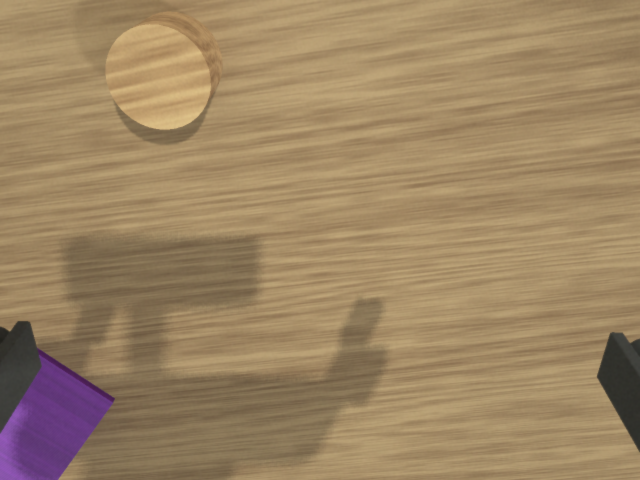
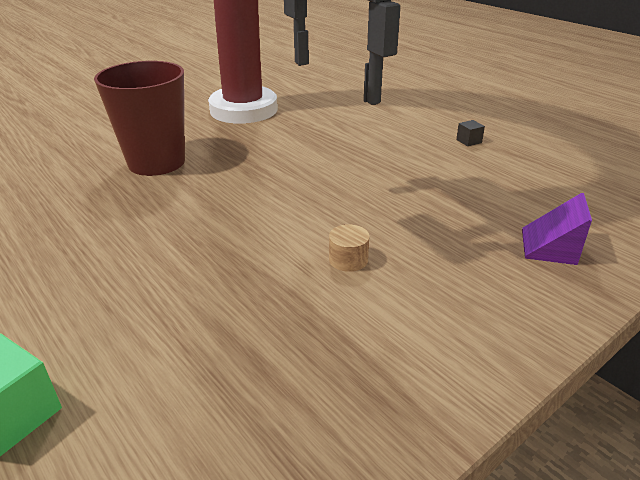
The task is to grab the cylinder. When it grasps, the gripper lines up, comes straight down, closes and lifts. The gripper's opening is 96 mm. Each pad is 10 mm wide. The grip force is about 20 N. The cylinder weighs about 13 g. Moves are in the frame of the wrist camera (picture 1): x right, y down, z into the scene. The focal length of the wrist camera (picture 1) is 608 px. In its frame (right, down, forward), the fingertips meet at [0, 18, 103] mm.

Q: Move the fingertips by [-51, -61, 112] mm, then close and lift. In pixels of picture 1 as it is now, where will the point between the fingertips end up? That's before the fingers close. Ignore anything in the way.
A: [174, 119]

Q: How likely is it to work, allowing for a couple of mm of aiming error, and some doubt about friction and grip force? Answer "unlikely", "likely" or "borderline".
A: unlikely

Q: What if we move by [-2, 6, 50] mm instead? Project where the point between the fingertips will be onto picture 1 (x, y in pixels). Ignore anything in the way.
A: [312, 337]

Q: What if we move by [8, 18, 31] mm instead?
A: [356, 406]

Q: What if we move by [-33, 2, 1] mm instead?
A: [129, 357]

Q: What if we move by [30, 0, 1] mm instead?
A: [494, 347]
